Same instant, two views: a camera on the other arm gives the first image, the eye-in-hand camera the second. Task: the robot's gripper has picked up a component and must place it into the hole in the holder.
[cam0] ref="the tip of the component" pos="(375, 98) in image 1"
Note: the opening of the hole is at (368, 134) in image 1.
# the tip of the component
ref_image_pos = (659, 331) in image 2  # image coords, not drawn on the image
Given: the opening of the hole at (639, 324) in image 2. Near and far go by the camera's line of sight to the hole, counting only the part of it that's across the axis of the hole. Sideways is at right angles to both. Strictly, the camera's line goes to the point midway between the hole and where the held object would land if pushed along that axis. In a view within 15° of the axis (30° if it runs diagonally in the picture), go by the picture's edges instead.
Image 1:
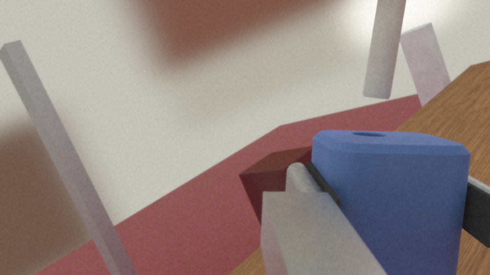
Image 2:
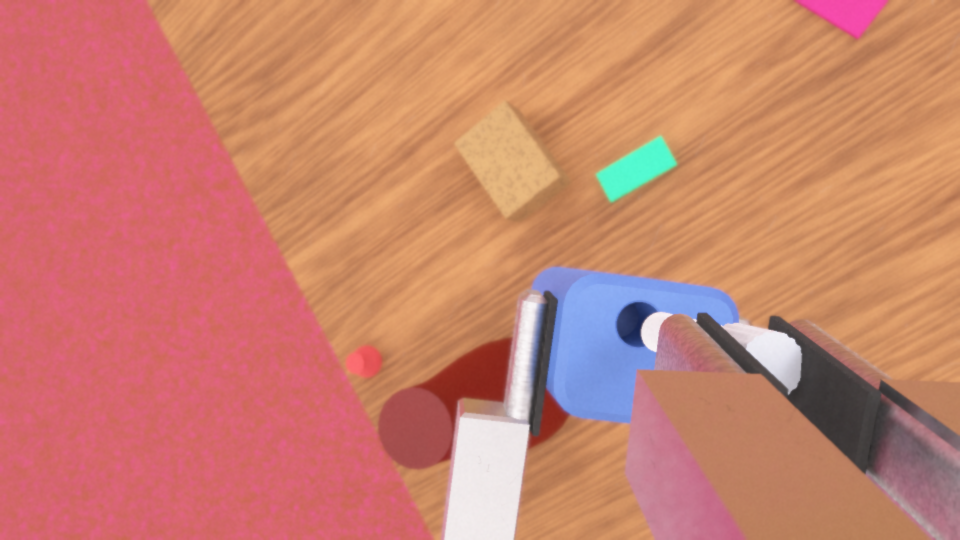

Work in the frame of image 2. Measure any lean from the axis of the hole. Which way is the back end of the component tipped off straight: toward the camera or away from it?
The back end is tipped away from the camera.
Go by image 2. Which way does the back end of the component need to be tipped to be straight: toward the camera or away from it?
The back end needs to be tipped toward the camera.
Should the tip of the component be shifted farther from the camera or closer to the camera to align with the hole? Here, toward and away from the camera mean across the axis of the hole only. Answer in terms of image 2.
closer
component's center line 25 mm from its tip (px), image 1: (389, 16)
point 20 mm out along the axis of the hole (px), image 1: (374, 70)
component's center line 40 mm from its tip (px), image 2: (749, 358)
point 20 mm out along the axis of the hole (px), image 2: (665, 334)
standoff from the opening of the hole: 11 mm
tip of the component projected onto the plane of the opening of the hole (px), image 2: (644, 326)
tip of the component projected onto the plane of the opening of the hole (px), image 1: (372, 134)
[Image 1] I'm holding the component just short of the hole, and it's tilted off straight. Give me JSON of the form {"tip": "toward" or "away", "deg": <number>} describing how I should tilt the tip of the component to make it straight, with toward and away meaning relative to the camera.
{"tip": "away", "deg": 2}
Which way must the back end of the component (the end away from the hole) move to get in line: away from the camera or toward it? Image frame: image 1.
Toward it
